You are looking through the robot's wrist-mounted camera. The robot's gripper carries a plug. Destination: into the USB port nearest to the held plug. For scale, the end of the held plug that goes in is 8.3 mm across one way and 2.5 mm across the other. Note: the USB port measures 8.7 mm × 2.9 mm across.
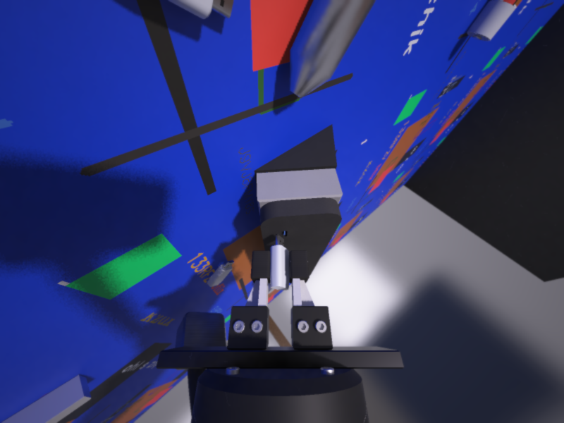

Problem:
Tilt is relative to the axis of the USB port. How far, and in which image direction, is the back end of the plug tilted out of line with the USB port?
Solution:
5° to the left
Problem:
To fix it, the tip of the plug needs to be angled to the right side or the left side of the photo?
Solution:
It needs to be angled to the left side.
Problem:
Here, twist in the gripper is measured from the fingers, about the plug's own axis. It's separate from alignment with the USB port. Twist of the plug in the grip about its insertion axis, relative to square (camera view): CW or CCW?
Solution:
CCW
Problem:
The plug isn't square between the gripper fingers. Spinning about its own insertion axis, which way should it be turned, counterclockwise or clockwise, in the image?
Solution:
clockwise
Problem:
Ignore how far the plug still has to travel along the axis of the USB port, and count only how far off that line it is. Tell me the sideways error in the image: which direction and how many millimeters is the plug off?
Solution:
Left, 3.1 mm
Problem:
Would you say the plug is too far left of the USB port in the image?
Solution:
Yes
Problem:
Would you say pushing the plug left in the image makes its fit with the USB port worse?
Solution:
Yes
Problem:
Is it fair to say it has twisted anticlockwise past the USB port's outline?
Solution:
Yes
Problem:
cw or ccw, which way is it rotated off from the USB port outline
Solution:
ccw
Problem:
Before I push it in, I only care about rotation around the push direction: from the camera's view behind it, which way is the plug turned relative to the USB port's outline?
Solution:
Counterclockwise
